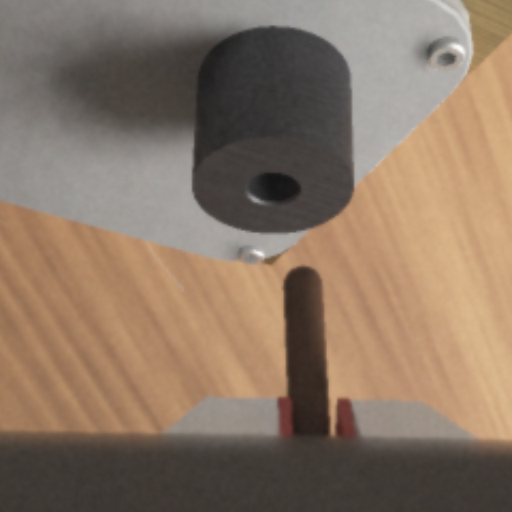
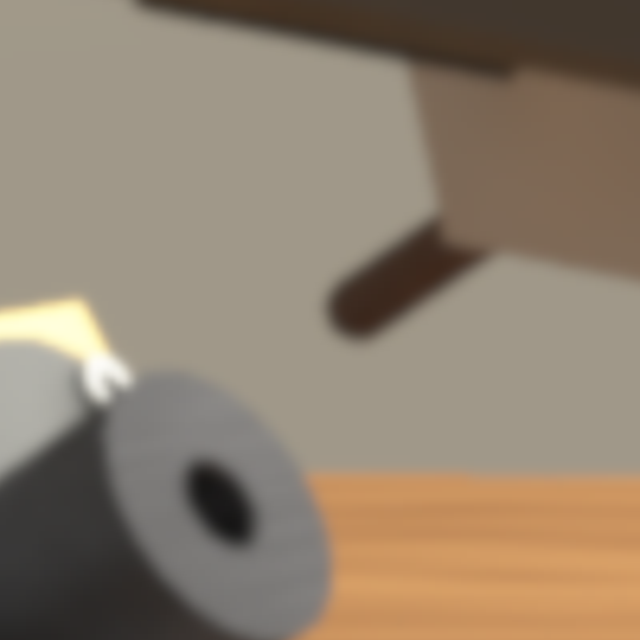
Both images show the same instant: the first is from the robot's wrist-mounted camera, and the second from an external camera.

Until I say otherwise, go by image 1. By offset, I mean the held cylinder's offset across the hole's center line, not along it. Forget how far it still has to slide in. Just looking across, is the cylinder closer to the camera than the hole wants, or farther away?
closer
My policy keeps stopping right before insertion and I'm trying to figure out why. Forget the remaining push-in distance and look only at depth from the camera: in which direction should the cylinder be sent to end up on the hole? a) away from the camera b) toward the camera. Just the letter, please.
a
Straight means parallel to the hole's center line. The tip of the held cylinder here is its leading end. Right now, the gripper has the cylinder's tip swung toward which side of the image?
Left
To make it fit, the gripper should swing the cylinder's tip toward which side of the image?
Right
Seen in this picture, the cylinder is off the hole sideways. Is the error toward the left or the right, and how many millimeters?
Toward the right, 3.3 mm
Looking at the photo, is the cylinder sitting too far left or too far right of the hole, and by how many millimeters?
Too far right, 3.3 mm
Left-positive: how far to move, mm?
3.3 mm
